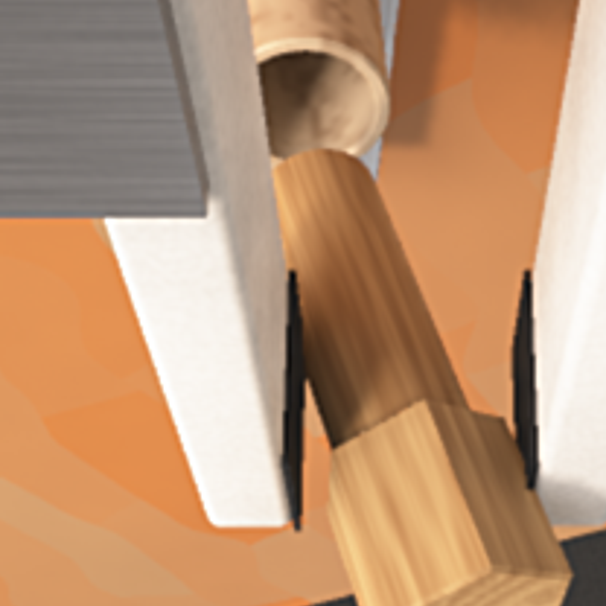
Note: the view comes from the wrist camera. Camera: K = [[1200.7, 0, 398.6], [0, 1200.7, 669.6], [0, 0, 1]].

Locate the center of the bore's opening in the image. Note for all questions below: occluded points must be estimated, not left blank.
(304, 112)
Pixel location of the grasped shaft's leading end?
(311, 196)
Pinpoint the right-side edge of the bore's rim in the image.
(374, 108)
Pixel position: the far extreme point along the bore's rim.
(308, 165)
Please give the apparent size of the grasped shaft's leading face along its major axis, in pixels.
107 px
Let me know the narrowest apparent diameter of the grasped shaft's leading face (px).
83 px
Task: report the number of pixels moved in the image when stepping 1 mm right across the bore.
7.9
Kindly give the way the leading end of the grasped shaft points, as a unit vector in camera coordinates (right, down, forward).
[-0.29, -0.86, 0.42]
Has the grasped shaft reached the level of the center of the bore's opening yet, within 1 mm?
no
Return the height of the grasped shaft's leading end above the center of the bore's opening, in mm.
13.4 mm
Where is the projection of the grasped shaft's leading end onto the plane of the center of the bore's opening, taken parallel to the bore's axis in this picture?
(304, 112)
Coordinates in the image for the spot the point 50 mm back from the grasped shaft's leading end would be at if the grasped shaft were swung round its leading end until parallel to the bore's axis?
(340, 562)
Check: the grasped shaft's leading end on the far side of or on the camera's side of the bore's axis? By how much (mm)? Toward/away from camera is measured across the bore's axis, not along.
0.0 mm
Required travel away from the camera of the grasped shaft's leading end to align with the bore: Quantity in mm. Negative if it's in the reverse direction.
0.0
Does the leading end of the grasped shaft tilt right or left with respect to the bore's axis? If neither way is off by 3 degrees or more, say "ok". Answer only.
left
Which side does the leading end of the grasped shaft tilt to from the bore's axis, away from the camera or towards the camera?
away
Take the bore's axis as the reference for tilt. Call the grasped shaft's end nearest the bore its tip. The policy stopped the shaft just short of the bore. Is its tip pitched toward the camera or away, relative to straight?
Its tip is pitched away from the camera.
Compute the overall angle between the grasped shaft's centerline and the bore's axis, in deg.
13.4 degrees
